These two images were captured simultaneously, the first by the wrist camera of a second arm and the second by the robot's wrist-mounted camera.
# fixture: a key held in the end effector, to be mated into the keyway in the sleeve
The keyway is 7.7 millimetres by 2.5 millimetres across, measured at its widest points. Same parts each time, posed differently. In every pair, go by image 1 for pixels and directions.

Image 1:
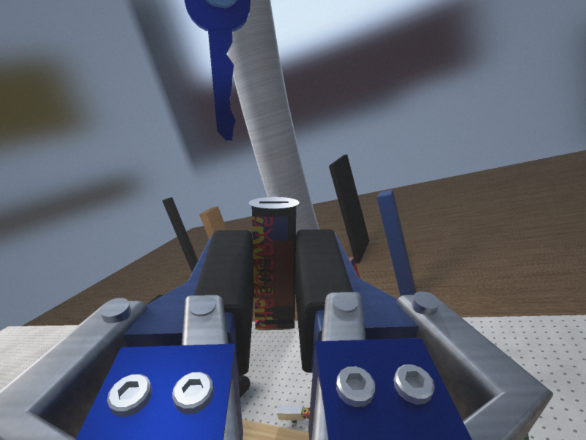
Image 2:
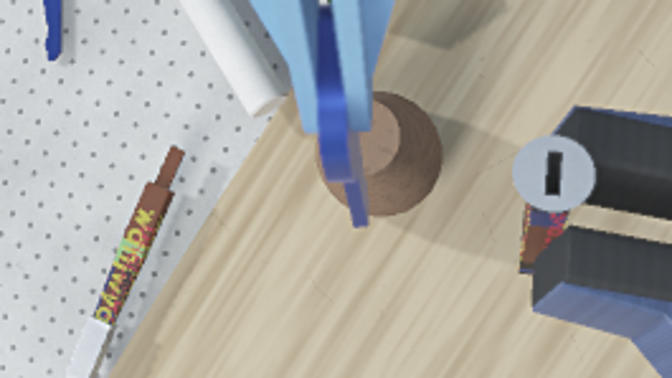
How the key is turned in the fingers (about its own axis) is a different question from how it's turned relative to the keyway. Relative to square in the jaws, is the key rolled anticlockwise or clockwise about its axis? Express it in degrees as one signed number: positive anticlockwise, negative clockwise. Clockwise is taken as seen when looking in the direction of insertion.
0
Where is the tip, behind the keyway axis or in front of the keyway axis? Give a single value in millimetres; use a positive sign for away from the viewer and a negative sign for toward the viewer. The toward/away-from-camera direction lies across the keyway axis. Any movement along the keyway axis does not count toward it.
29

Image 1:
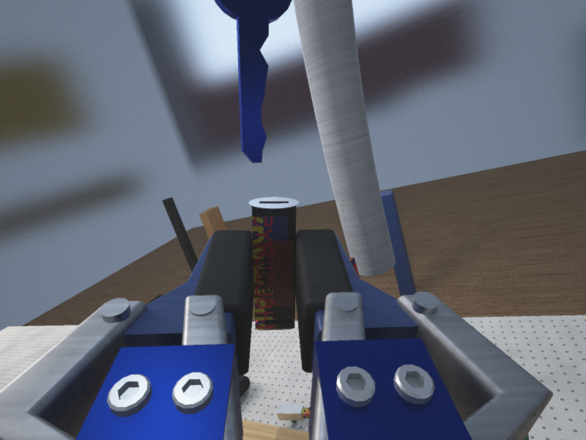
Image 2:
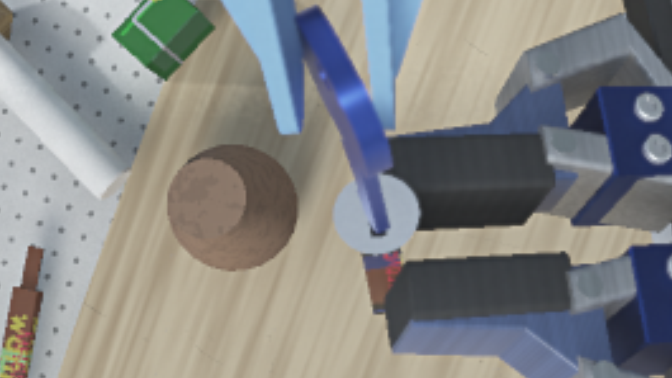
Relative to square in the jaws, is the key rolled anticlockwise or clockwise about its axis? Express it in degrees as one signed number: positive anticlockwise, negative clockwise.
26

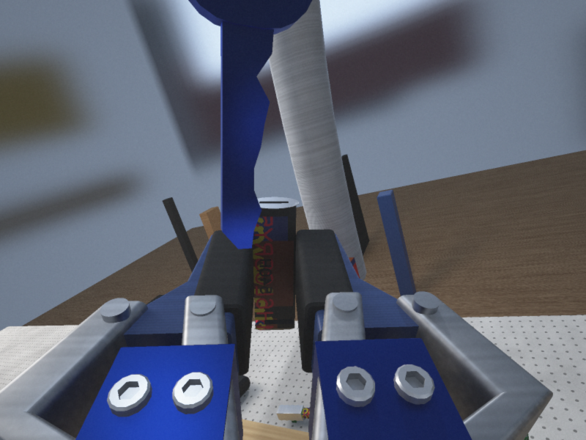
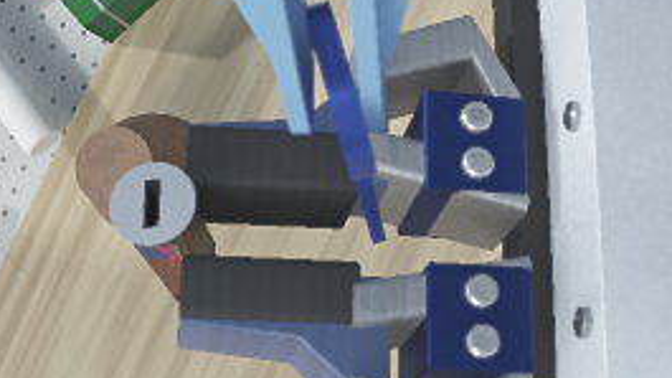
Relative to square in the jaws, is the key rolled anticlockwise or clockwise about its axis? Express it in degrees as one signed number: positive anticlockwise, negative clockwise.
15
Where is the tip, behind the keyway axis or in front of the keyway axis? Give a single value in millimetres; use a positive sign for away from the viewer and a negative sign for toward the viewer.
-33

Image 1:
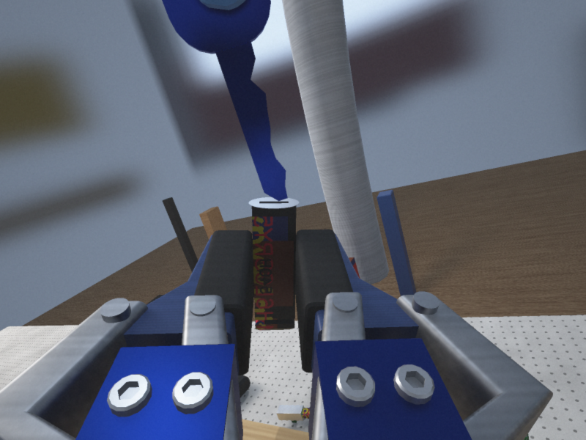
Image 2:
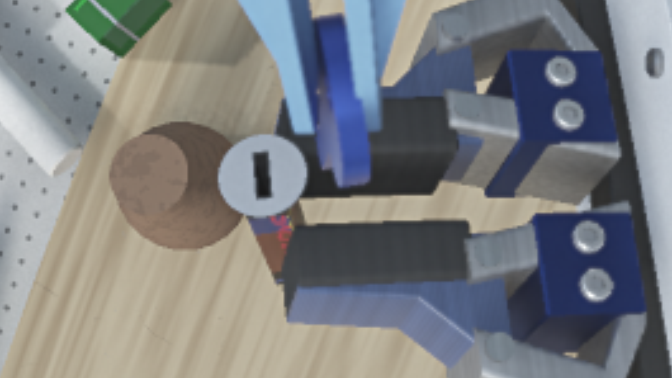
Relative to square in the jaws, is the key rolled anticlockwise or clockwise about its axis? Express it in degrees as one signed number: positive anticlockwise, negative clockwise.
9
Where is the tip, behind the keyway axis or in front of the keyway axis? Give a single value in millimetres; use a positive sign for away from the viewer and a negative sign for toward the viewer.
-10

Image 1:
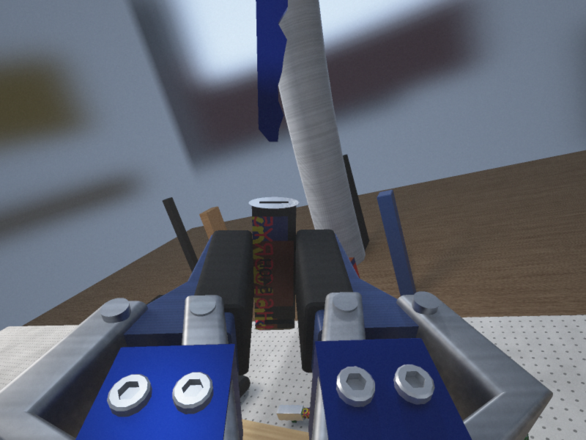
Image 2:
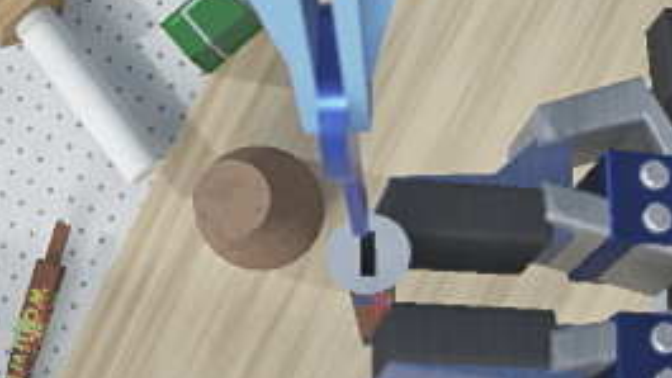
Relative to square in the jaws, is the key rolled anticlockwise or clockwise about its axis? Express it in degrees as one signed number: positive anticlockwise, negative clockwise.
0
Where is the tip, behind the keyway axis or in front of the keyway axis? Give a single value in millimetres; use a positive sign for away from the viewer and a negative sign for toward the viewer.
0

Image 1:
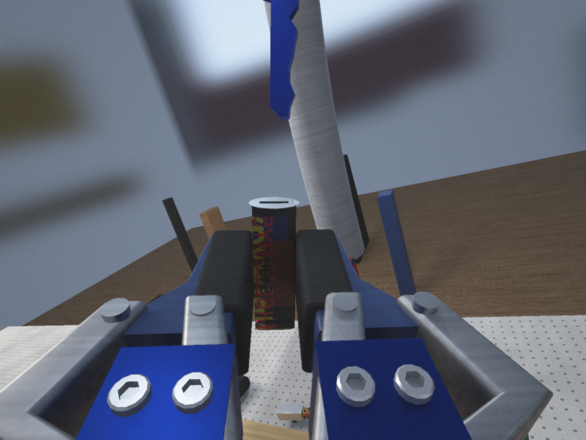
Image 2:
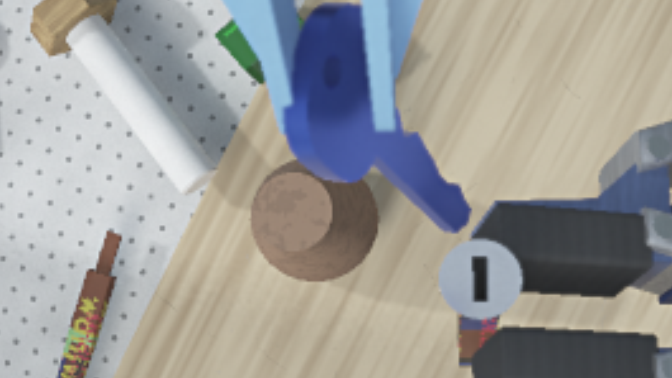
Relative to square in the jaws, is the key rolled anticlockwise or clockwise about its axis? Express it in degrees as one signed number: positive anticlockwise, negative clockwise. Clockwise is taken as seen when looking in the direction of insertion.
-16
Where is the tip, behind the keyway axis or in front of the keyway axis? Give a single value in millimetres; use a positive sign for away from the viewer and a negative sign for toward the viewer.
3
